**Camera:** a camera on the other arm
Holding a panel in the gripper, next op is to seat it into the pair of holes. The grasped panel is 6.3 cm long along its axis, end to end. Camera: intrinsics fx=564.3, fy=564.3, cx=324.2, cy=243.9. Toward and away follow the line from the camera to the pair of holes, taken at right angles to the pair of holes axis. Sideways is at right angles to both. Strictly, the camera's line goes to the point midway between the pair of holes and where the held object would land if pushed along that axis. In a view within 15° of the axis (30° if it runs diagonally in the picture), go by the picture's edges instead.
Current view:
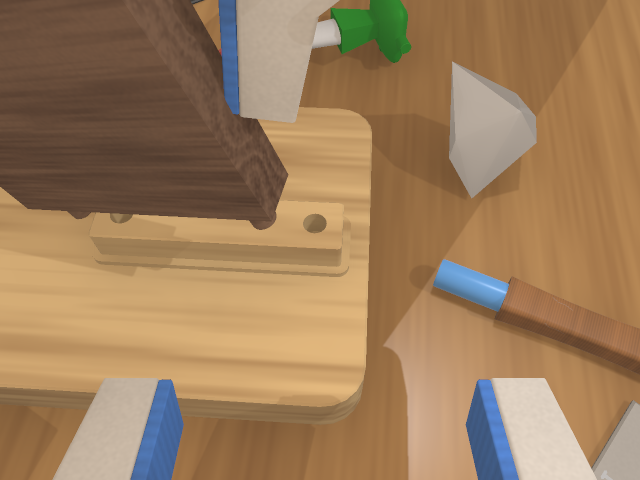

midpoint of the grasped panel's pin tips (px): (168,215)
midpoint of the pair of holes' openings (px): (217,218)
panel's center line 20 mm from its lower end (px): (112,155)
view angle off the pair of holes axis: 36°
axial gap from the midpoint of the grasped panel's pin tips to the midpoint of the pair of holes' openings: 13.8 mm
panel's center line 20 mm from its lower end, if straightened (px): (142,153)
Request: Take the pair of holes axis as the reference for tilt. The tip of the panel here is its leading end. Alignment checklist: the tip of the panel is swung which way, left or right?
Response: right
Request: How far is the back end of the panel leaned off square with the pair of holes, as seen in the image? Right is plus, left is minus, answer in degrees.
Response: -15°
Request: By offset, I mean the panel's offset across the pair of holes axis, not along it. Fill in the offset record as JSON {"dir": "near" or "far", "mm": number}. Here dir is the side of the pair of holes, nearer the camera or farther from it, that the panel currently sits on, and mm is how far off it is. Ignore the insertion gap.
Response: {"dir": "near", "mm": 5.2}
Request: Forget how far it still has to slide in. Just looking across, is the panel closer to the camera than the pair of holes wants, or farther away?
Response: closer
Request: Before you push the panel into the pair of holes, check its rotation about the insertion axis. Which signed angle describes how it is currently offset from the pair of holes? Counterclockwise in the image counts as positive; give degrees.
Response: -11°
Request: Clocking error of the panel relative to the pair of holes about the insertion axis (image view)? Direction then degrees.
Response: CW 11 deg
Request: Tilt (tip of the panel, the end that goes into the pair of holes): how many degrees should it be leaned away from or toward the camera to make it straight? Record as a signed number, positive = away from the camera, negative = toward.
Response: 8°
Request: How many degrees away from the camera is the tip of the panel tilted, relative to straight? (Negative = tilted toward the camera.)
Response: -8°
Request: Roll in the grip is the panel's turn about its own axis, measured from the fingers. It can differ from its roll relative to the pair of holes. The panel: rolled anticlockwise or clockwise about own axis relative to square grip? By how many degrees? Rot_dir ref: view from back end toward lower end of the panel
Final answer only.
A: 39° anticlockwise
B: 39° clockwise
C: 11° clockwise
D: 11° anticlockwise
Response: C
